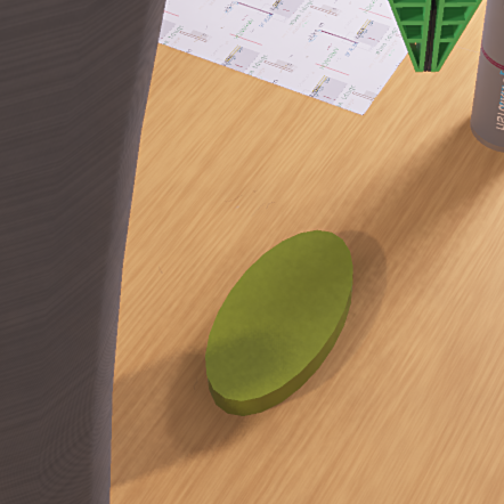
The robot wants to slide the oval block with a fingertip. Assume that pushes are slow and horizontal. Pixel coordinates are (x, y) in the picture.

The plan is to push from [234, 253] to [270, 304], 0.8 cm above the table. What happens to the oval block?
It slides along with almost no turn.

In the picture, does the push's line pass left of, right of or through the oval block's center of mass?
Through it

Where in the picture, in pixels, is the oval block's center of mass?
[282, 318]

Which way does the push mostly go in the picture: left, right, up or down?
down
